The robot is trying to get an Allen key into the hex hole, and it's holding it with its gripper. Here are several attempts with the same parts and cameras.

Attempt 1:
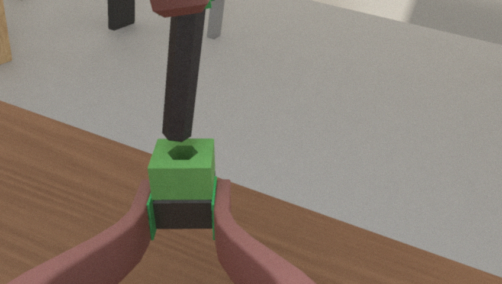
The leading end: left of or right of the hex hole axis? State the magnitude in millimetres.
1.4 mm left
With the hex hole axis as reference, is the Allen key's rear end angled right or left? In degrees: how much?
9° right
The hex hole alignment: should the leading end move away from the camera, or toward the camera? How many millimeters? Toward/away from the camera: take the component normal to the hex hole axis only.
1.1 mm toward
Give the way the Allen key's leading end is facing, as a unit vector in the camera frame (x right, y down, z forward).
[-0.16, 0.86, 0.48]
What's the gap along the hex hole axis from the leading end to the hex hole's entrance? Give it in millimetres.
5.2 mm

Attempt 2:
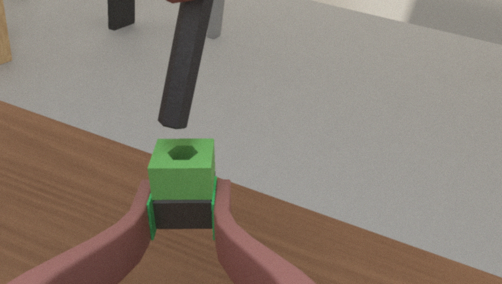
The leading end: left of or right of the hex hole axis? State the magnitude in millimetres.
2.4 mm left
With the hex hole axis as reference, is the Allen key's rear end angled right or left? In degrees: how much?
16° right
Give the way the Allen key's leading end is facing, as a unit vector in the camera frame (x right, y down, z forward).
[-0.24, 0.94, 0.24]
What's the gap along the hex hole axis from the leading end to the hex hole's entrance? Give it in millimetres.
9.2 mm

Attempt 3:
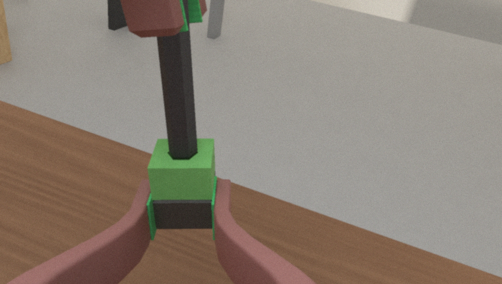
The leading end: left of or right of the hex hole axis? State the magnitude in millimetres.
0.2 mm right
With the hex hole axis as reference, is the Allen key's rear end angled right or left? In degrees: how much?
0°
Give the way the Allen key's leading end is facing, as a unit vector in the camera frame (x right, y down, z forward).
[-0.01, 0.86, 0.51]
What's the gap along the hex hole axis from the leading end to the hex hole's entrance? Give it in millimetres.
0.2 mm

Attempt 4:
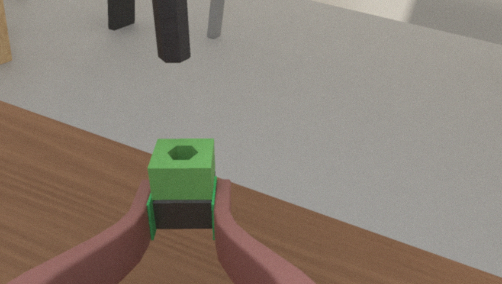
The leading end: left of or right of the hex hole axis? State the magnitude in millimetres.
0.0 mm
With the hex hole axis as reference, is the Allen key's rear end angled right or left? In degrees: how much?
0°
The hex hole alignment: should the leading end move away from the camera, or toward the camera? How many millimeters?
0.0 mm
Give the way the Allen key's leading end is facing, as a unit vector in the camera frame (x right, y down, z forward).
[-0.01, 0.86, 0.51]
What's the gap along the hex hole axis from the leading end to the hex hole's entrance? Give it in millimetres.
29.2 mm

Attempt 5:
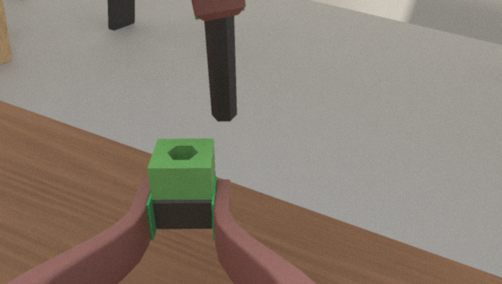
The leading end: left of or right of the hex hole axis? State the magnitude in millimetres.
13.7 mm right
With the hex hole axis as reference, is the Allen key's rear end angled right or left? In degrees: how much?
2° left
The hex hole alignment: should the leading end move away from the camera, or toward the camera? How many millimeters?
17.7 mm toward
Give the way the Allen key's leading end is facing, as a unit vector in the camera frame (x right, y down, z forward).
[0.01, 0.76, 0.65]
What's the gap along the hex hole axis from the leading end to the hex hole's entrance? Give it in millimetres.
2.6 mm

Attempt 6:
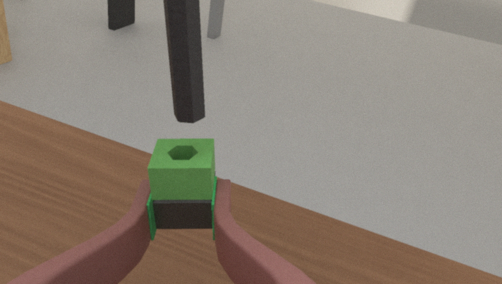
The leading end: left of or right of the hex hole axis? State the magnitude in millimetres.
2.7 mm right
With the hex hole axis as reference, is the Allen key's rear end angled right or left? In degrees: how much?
0°
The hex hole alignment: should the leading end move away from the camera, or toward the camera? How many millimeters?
7.0 mm away
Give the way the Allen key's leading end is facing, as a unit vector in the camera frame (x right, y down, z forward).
[-0.01, 0.86, 0.51]
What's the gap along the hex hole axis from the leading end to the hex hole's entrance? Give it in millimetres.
15.2 mm
